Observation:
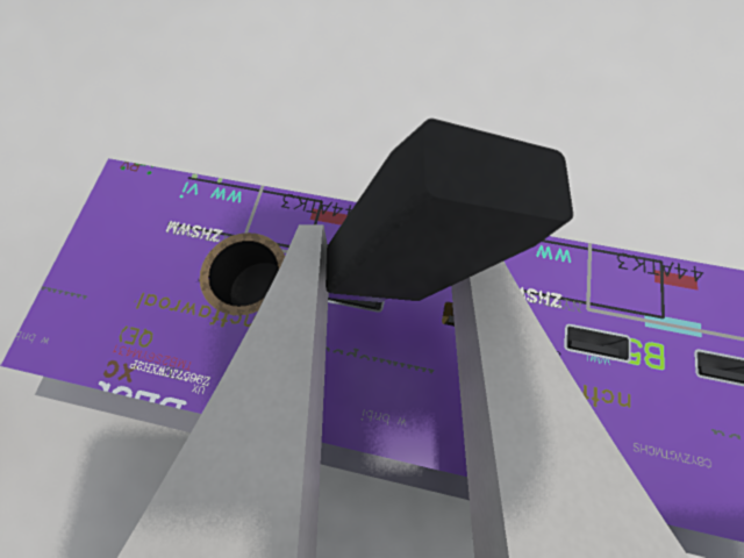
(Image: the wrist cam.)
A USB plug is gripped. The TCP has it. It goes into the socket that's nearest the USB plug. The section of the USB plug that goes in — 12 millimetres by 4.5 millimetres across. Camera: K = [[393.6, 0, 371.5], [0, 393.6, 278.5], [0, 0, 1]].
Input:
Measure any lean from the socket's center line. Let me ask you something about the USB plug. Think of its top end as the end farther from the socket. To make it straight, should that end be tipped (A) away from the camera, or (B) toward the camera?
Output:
A
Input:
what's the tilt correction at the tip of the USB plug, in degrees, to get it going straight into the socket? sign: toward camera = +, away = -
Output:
+8°
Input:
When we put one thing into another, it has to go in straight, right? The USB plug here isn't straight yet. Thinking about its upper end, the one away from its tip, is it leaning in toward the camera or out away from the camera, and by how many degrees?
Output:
In toward the camera, 8 degrees.
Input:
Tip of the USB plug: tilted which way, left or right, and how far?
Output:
19° to the left
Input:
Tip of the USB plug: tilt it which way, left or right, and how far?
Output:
19° to the right
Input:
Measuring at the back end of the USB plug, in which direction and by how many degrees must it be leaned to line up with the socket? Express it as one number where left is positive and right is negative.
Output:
+19°
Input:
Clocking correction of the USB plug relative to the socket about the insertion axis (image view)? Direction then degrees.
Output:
CW 12 deg
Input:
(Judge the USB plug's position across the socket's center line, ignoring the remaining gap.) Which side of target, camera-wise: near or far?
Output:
Near.
